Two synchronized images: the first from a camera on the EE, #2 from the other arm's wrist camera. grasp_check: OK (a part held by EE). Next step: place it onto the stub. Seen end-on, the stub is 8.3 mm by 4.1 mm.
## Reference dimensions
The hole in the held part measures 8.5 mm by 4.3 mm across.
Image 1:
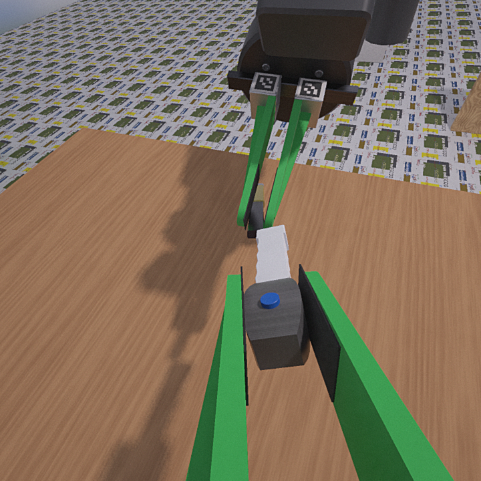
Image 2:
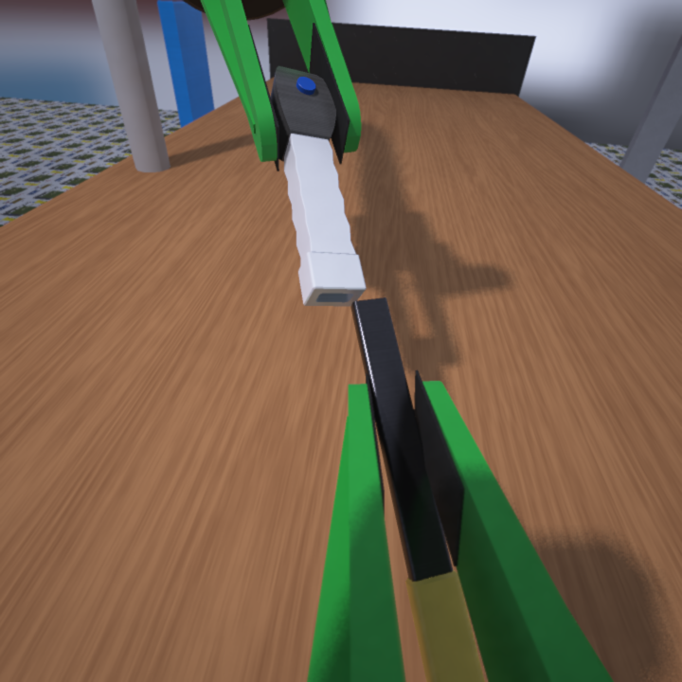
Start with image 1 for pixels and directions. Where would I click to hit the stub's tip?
(255, 234)
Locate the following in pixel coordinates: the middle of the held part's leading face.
(272, 235)
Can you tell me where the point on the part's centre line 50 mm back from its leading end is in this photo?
(275, 301)
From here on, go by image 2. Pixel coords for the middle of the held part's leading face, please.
(334, 297)
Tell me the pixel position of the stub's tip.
(368, 302)
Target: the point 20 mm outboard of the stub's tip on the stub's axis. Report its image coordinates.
(351, 230)
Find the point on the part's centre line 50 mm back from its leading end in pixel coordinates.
(303, 138)
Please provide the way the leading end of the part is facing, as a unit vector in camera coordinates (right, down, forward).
[0.18, 0.92, -0.35]
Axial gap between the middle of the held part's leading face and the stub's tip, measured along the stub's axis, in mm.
2.2 mm
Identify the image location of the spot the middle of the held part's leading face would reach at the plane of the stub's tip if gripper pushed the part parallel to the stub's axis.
(336, 306)
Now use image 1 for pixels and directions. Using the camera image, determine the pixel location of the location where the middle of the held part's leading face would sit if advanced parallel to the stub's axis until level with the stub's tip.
(271, 234)
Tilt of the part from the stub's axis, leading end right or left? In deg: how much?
Right, 1°
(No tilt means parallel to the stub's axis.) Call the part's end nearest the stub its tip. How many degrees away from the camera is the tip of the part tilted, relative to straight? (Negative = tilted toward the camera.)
-3°
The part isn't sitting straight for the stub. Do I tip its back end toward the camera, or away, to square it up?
Toward
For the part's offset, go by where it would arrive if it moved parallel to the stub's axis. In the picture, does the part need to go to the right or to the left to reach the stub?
It needs to go to the left.
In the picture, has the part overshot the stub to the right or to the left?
It has overshot to the right.
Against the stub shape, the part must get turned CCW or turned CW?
CW
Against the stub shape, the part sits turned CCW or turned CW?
CCW
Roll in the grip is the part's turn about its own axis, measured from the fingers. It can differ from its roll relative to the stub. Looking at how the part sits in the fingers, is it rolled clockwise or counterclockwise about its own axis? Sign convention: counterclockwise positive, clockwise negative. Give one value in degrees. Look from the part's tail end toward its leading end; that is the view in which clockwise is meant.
13
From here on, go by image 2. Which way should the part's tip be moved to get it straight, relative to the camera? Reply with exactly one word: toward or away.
away
